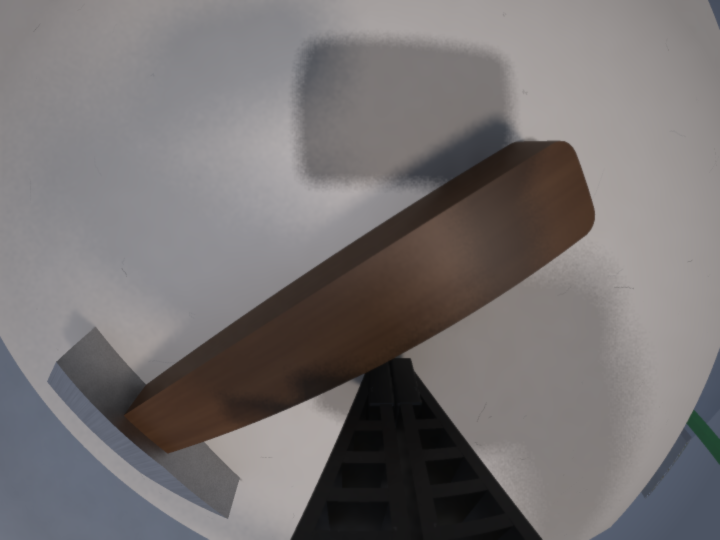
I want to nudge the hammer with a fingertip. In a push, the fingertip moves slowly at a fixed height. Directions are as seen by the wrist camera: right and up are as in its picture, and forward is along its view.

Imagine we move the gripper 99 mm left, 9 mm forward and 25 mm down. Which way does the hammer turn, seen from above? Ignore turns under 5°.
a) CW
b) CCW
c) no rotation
b

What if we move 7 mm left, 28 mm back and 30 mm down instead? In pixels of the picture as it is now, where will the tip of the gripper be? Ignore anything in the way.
[365, 504]

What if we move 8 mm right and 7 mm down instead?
[409, 395]

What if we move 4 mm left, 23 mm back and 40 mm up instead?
[381, 250]

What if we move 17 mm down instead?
[385, 422]
